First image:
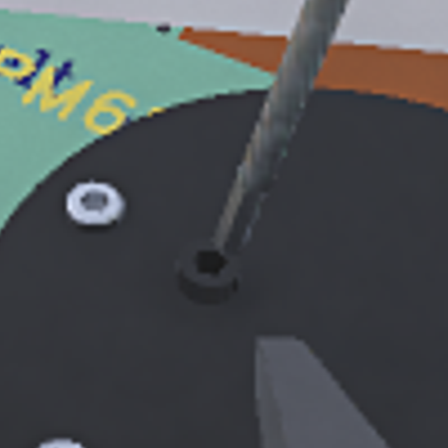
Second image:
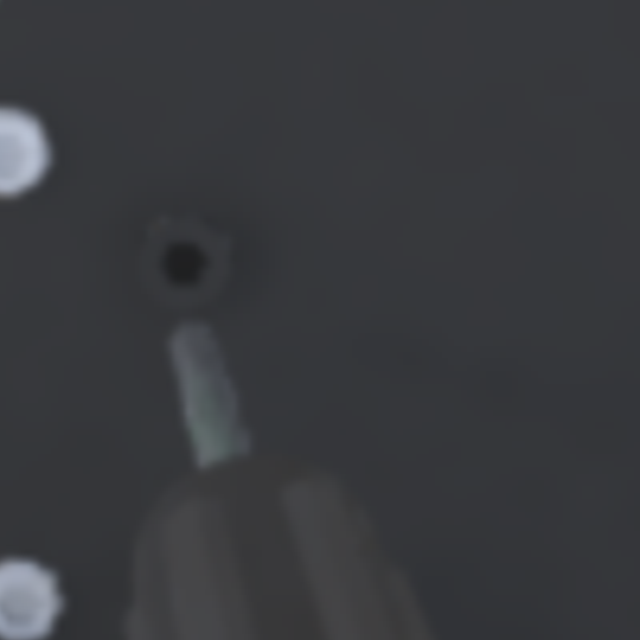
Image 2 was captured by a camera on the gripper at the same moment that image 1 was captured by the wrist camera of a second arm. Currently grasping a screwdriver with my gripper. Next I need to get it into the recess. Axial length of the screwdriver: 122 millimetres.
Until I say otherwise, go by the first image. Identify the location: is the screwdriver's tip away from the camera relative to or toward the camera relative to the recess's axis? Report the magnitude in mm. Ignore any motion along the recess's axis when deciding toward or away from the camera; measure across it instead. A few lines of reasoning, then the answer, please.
Tip at x=228, y=244, recess at x=210, y=261
Gap along the axis ≈ 7.9 mm
Pushed straight in, it lands at x=218, y=293
Its miss has a component of 29.1 px toward the camera
Scale that way ≈ 7.39 px/mm
Offset = 29.1 / 7.39 = 3.9 mm
So: Toward, 3.9 mm
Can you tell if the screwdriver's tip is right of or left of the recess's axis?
Right
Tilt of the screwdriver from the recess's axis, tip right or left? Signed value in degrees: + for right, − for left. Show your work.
Tip at x=228, y=244
30 mm back along its center line: x=318, y=21
If it were straight, that would be at x=275, y=6
The difference has a component of 45.2 px right
At about 12.39 px/mm, that's 45.2 / 12.39 = 3.6 mm
Its rear end leans asin(3.6 / 30) = 7° that way, so its tip points left
So: -7
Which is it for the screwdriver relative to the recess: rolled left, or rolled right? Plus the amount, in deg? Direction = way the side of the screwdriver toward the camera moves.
Unclear from this view: somewhere between 14° left and 20° right. A closer look or another angle would help.
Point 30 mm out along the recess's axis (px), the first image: x=249, y=45
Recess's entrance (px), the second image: x=183, y=264
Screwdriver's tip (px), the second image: x=193, y=341
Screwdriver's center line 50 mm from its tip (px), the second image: x=250, y=551
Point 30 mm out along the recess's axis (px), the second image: x=154, y=347
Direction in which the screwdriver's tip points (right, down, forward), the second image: [-0.12, -0.36, 0.93]
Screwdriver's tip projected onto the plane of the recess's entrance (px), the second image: x=199, y=319
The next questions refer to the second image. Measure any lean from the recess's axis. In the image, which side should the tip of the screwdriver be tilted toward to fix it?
Right
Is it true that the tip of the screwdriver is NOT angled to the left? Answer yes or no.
no
